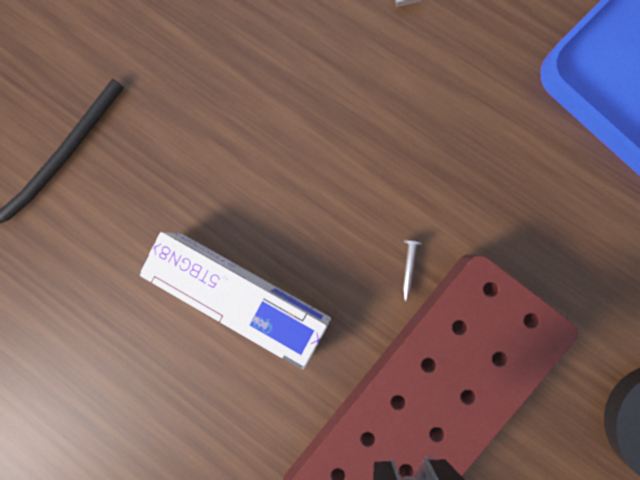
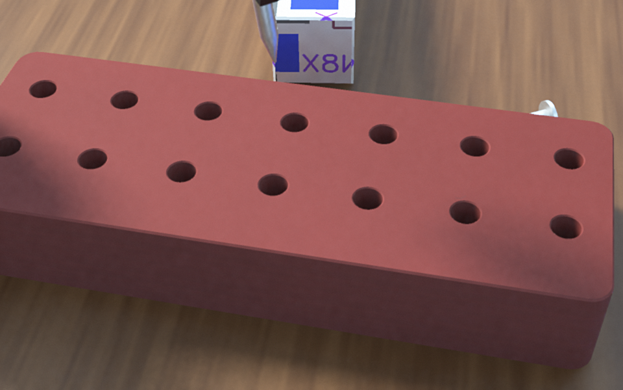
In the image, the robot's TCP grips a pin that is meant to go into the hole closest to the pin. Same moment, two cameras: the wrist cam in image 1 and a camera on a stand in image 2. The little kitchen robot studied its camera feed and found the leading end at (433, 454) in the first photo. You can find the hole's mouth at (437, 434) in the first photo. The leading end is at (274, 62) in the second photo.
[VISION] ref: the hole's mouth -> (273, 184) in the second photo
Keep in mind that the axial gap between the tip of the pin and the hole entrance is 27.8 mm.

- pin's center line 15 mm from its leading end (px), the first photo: (421, 473)
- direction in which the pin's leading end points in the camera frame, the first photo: [0.48, 0.02, 0.87]
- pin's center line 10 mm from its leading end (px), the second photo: (264, 13)
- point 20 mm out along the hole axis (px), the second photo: (269, 113)
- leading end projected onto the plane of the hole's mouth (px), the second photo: (280, 163)
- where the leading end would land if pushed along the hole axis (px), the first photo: (424, 424)
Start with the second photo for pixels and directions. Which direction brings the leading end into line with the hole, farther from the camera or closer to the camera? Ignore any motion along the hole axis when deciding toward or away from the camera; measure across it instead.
closer
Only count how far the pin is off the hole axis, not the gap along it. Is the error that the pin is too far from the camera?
Yes
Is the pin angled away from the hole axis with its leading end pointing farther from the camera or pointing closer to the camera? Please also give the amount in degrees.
closer, 21 deg
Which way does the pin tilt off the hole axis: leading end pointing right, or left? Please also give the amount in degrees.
right, 8 deg
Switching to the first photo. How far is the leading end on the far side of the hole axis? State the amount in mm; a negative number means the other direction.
-5.6
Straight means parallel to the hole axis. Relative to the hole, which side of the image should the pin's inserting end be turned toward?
Left
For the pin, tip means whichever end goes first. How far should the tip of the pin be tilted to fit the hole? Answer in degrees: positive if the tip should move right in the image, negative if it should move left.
-21°
